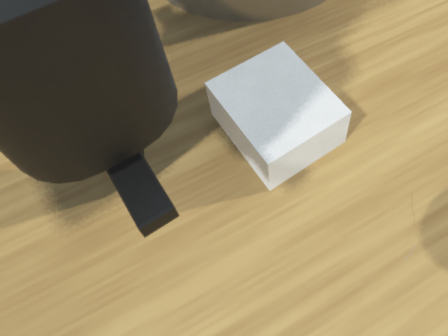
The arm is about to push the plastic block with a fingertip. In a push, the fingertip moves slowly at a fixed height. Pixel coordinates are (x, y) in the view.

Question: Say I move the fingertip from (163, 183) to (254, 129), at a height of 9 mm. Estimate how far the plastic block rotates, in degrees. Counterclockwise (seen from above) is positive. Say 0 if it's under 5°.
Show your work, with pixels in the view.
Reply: In the view, it goes mostly right.
The center of mass is at (276, 113).
The push's line passes through the center of mass.
Pushing right, through the center of mass, slides it with almost no turn.
Answer: 0
